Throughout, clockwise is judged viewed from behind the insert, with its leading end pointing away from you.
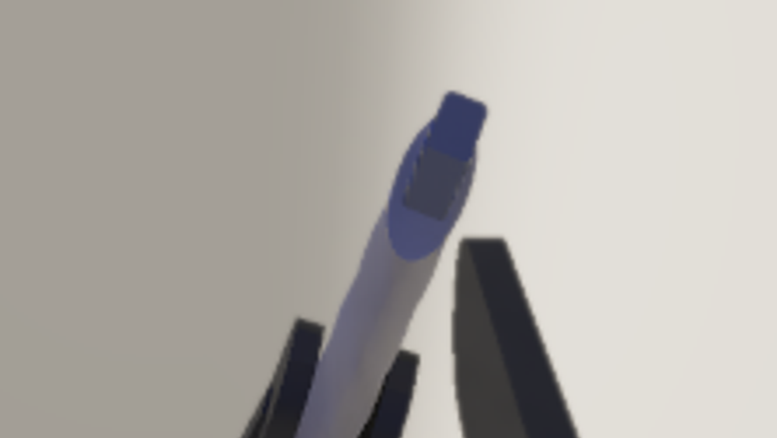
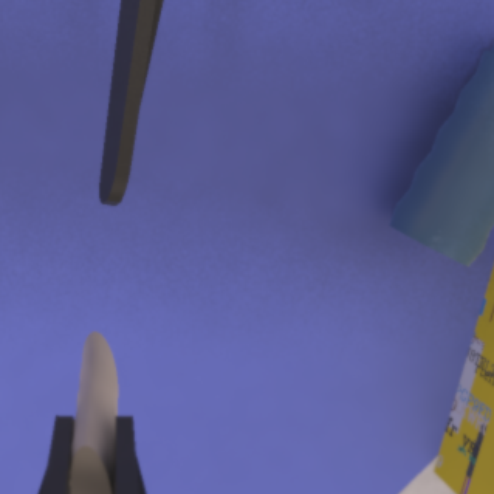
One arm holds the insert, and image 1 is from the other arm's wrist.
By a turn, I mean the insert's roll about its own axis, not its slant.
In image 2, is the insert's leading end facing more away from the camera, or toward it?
Away
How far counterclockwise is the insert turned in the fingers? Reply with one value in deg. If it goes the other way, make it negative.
7
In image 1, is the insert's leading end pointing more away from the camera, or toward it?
Toward
